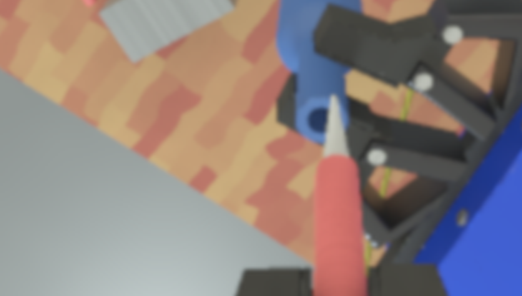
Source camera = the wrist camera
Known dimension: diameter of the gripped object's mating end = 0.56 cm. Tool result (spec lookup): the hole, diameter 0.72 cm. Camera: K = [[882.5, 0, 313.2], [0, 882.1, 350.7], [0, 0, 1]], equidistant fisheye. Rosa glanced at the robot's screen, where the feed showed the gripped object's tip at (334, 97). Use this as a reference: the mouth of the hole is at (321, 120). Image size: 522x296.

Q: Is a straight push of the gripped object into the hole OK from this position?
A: Not yet. Tilt the gripped object's tail end 5° farther from the camera, pivoting on its tip. Shift the gripped object 3 mm left and 7 mm farther from the camera. Then guide it straight in.
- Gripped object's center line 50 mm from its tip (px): (337, 198)
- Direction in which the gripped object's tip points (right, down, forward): [0.01, -0.62, 0.79]
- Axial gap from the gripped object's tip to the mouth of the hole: 2 mm
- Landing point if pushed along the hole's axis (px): (333, 93)
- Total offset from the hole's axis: 8 mm
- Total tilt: 5°
